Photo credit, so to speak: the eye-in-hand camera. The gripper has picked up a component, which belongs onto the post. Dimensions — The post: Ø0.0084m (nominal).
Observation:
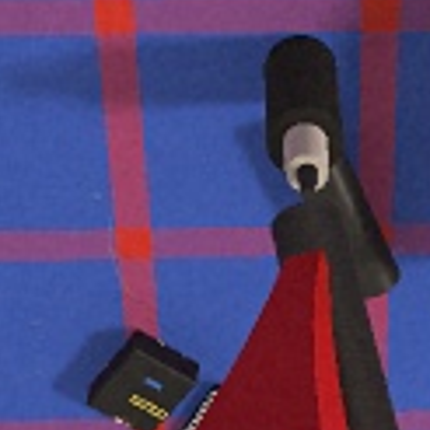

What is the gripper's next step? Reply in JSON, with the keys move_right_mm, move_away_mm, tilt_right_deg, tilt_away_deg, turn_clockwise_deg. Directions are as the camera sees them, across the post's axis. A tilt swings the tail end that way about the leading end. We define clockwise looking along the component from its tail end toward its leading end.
{"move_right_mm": 0.7, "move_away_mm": 4.1, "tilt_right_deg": -9, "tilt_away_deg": -27, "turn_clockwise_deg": 0}

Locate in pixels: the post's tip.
x=308, y=195

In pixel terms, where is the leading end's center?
x=305, y=220

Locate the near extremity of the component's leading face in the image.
x=307, y=200

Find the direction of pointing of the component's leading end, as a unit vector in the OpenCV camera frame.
[-0.21, -0.84, 0.50]

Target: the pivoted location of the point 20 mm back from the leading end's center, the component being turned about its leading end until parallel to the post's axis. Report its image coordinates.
x=309, y=288

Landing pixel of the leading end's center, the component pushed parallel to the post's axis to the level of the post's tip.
x=303, y=174
